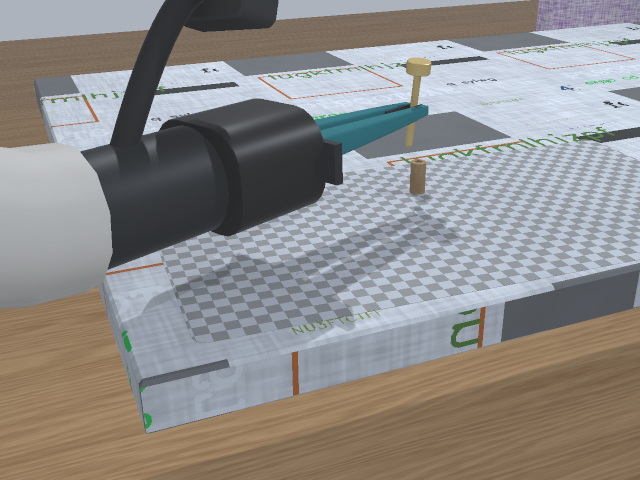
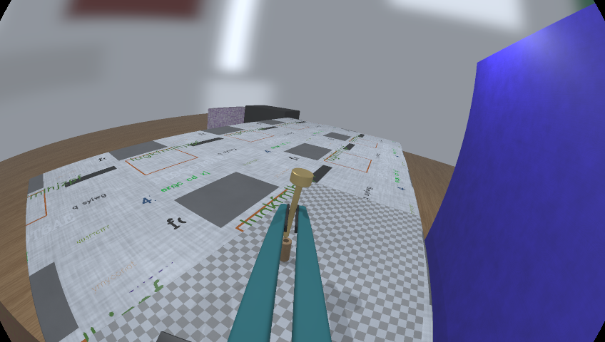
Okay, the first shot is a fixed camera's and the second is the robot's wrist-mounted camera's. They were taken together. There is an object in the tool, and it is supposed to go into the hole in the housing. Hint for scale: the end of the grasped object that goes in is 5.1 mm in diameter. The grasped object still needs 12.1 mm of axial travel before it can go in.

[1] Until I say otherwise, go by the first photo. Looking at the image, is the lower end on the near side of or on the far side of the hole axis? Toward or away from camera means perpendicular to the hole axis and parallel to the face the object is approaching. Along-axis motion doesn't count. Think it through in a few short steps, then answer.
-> The first photo: lower end at (408, 148), hole at (418, 161)
The second photo: lower end at (285, 237), hole at (286, 240)
Let g be the gap along the axis, d the offset away from the first photo's camera, and s the offset to the right in the first photo
s ≈ -7.6 mm
In the first photo it looks 8.9 mm out along the axis: 0.95 g + 0.33 d = 8.9
In the second photo it looks -1.2 mm across the axis (right is positive): -0.62 d + 0.79 s = -1.2
Solving: g = 12.1 mm, d = -7.7 mm
So: near side
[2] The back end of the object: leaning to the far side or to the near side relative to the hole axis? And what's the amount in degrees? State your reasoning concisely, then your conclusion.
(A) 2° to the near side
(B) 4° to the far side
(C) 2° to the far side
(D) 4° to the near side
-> If it were straight, the object would be seen about 72° from end-on
It's seen about 68° from end-on
Its back end leans 72 - 68 = 4° to the near side, so its lower end points to the far side
So: D
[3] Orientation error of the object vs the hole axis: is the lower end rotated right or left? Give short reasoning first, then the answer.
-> Lower end at (408, 148)
50 mm back along its center line: (417, 79)
If it were straight, that would be at (410, 77)
The difference has a component of 6.2 px right
At about 1.49 px/mm, that's 6.2 / 1.49 = 4.2 mm
Its back end leans asin(4.2 / 50) = 5° that way, so its lower end points left
So: left
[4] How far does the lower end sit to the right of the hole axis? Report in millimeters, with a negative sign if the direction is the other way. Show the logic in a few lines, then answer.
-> Lower end at (408, 148), hole at (418, 161)
Gap along the axis ≈ 12.1 mm
Pushed straight in, it lands at (407, 164)
Its miss has a component of 10.7 px left
Scale that way ≈ 1.4 px/mm
Offset = 10.7 / 1.4 = 7.6 mm
So: -7.6
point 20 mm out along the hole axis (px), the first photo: (419, 134)
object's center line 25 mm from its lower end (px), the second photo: (291, 214)
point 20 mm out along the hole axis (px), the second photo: (288, 223)
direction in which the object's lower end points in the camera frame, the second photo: [-0.25, 0.90, 0.35]
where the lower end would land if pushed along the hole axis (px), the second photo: (283, 247)
